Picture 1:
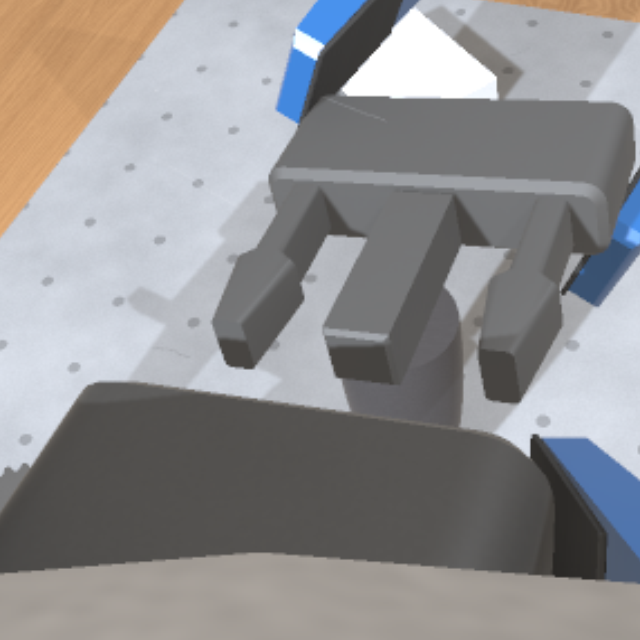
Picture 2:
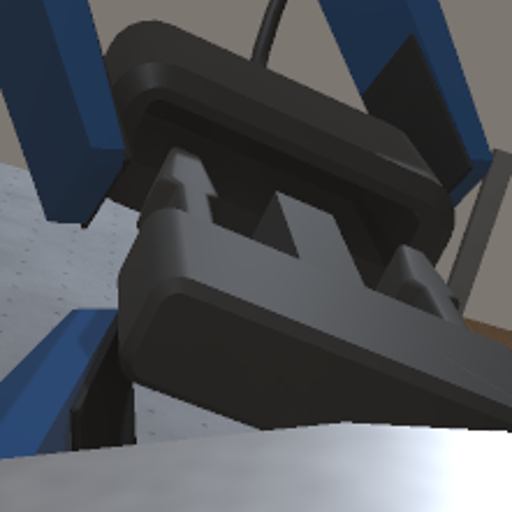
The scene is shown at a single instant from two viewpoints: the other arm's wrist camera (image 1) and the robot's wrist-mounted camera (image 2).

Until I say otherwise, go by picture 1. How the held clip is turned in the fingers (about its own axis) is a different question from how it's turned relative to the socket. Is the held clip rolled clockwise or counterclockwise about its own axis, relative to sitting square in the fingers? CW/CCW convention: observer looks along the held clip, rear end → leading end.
clockwise

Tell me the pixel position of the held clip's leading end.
(359, 360)

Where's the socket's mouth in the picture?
(315, 447)

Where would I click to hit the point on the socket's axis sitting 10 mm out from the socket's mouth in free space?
(350, 372)

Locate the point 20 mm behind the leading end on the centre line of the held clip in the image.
(418, 235)

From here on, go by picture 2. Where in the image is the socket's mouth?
(277, 186)

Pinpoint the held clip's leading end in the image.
(289, 228)

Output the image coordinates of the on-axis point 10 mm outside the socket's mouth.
(288, 216)

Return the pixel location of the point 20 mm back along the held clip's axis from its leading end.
(316, 303)

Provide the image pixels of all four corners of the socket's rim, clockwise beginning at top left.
(152, 94), (425, 214), (394, 271), (122, 156)

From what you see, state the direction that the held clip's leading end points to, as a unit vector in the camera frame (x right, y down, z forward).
[-0.17, -0.27, 0.95]

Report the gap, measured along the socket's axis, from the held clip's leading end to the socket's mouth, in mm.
12.4

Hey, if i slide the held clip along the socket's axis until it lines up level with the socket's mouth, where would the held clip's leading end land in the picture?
(276, 190)

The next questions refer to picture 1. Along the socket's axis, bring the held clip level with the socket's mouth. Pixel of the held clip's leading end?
(316, 451)
